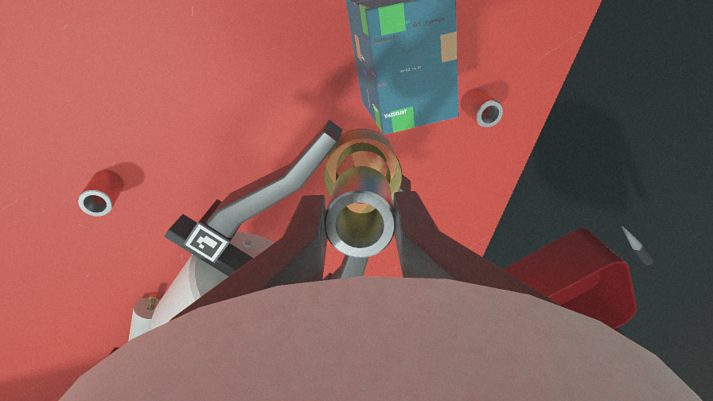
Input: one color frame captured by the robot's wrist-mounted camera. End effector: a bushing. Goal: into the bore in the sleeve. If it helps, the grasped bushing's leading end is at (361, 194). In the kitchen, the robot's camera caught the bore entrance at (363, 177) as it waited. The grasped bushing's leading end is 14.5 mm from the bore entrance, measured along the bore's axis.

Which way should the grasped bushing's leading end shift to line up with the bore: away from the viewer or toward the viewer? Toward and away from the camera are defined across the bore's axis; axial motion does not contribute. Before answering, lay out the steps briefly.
Leading end at (361, 194), bore at (363, 177)
Gap along the axis ≈ 14.5 mm
Pushed straight in, it lands at (360, 182)
Its miss has a component of 4.7 px away from the viewer
Scale that way ≈ 2.4 px/mm
Offset = 4.7 / 2.4 = 2.0 mm
=> toward

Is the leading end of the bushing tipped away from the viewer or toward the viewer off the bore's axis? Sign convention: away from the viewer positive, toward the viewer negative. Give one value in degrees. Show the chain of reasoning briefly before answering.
If it were straight, the bushing would be seen about 19° from end-on
It's seen about 17° from end-on
Its rear end leans 19 - 17 = 2° toward the viewer, so its leading end points away from the viewer
=> 2

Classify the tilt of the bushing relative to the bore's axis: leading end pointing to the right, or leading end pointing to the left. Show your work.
Leading end at (361, 194)
30 mm back along its center line: (359, 224)
If it were straight, that would be at (364, 227)
The difference has a component of 4.4 px to the left
At about 3.33 px/mm, that's 4.4 / 3.33 = 1.3 mm
Its rear end leans asin(1.3 / 30) = 2° that way, so its leading end points to the right
=> right

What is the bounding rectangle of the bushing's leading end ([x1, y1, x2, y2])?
[332, 166, 391, 222]

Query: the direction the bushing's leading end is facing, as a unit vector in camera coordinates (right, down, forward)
[0.03, -0.31, 0.95]
